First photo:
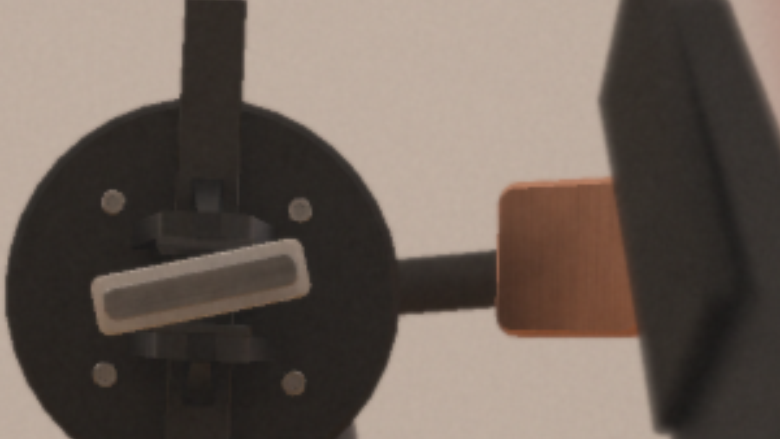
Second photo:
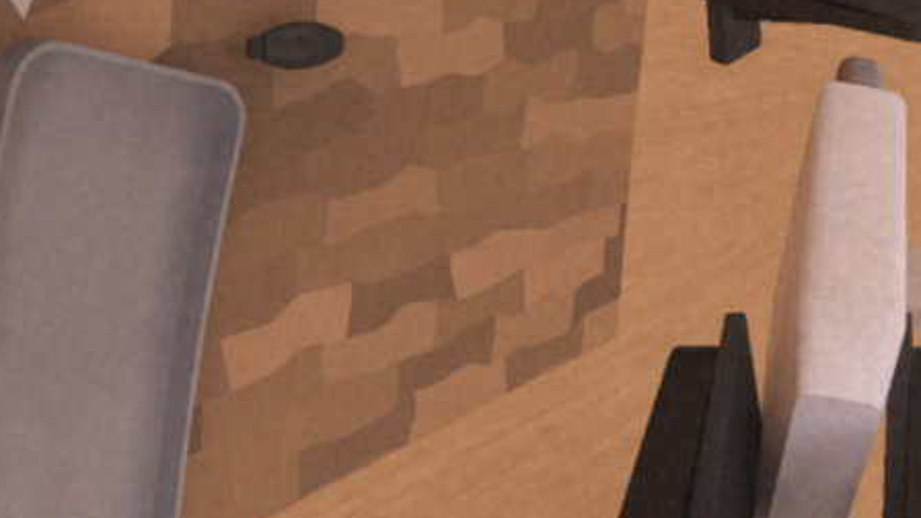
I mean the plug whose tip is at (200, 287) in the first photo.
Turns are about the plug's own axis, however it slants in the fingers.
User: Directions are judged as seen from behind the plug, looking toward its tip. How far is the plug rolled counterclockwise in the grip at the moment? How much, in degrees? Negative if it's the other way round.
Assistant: -14

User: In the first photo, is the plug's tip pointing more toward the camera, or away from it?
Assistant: Toward
